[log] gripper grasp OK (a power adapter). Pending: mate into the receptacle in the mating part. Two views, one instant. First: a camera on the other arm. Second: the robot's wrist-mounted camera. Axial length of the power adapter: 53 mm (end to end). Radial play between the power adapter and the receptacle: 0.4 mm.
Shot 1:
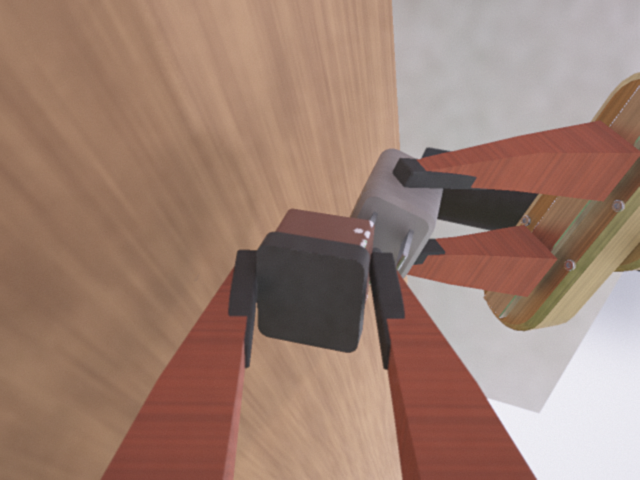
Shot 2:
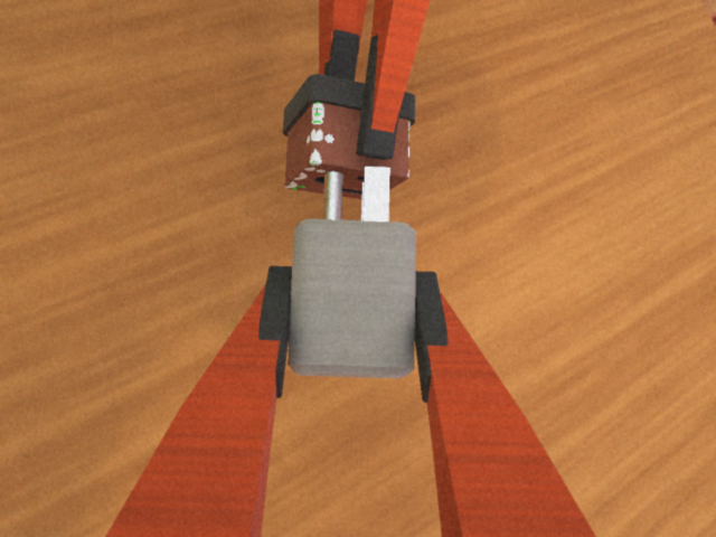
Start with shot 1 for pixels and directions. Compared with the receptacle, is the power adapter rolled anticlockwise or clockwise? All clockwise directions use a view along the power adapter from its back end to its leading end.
anticlockwise

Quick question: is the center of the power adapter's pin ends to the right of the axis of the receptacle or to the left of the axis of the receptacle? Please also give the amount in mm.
14 mm right

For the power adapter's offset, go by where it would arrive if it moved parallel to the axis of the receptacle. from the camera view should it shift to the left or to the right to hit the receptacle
to the left

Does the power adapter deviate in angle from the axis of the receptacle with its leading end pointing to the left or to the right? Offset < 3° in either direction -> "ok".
ok
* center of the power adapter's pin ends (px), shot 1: [374, 265]
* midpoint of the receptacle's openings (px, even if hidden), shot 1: [328, 254]
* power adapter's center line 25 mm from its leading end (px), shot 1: [388, 225]
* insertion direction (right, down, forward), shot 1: [-0.24, 0.50, -0.83]
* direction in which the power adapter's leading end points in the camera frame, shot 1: [-0.26, 0.50, -0.83]
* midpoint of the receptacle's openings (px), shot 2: [344, 183]
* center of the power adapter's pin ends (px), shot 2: [356, 174]
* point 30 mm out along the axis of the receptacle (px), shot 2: [341, 287]
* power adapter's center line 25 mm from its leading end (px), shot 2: [353, 266]
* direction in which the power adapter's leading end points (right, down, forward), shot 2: [0.03, -0.98, 0.19]
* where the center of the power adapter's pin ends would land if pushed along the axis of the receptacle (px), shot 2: [356, 167]
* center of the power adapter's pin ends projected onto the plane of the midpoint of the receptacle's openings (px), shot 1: [373, 268]

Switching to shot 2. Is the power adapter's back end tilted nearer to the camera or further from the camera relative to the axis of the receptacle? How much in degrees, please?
0.6° nearer

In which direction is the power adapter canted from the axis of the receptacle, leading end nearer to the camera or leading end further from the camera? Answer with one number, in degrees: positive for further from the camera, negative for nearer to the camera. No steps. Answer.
0.6
